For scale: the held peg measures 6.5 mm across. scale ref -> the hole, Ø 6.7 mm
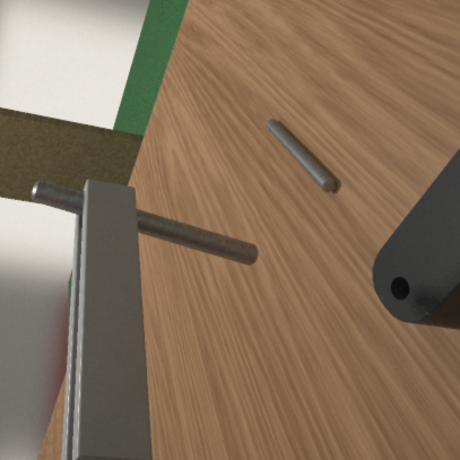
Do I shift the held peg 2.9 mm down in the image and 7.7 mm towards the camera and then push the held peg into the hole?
No. Swing the held peg's back end 8° down in the image and 6° towards the camera, pivoting on its tip. Then make that move, and slide it straight in.
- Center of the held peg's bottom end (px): (254, 255)
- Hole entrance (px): (399, 288)
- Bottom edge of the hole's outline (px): (399, 300)
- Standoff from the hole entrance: 42.6 mm
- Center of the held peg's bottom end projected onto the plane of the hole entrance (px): (379, 275)
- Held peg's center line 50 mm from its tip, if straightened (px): (88, 229)
